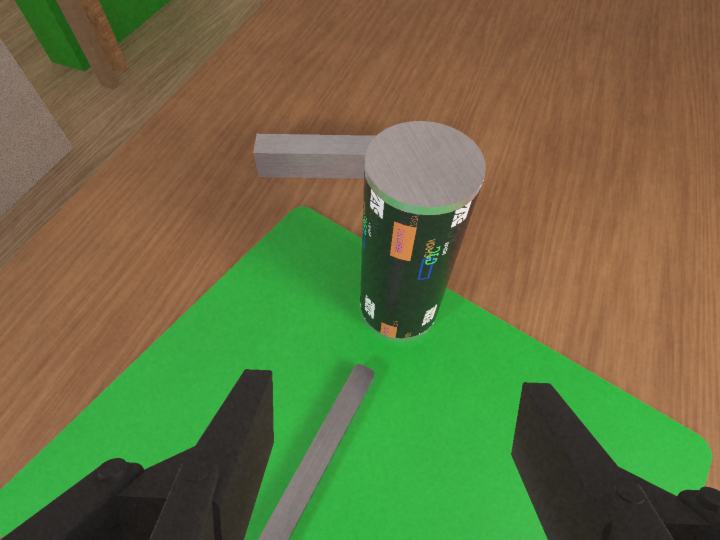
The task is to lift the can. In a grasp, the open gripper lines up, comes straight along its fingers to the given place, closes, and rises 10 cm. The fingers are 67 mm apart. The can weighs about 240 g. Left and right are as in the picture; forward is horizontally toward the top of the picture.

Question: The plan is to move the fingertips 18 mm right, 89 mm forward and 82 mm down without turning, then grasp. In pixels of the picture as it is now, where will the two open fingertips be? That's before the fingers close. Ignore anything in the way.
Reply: (347, 284) and (472, 290)

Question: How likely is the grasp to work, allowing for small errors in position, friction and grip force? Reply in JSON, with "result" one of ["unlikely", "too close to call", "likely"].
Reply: {"result": "unlikely"}

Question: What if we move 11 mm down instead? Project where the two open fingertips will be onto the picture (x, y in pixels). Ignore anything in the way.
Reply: (278, 418) and (505, 429)

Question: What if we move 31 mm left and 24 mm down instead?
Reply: (186, 429) and (395, 439)

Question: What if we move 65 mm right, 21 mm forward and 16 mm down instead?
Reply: (483, 358) and (685, 368)

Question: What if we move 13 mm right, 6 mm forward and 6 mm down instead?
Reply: (323, 394) and (551, 405)

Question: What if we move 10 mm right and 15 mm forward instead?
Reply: (311, 358) and (540, 368)

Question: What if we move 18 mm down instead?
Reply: (281, 425) and (498, 435)

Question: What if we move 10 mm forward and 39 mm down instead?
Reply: (291, 410) and (477, 419)
